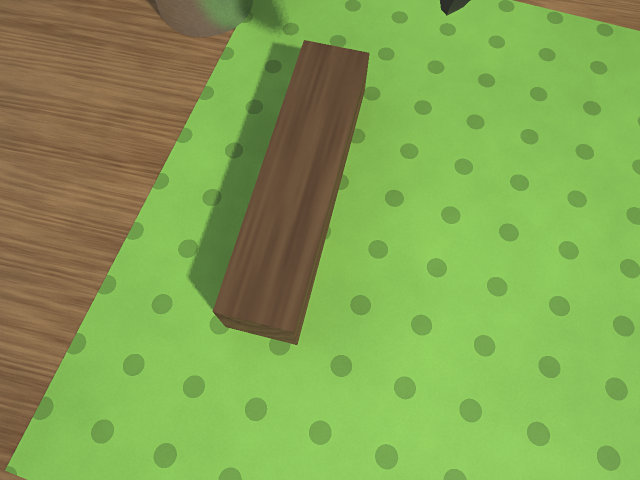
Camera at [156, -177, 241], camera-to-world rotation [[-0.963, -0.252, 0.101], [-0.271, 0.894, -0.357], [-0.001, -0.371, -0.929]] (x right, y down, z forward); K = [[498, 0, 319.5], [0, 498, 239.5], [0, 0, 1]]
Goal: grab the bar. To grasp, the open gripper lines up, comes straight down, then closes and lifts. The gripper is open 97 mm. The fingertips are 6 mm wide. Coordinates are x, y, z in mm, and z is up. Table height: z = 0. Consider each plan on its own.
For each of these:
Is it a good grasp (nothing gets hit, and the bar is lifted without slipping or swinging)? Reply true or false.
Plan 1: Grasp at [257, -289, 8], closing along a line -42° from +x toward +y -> false
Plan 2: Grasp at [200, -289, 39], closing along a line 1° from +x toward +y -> false
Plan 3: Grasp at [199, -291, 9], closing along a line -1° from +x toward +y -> true
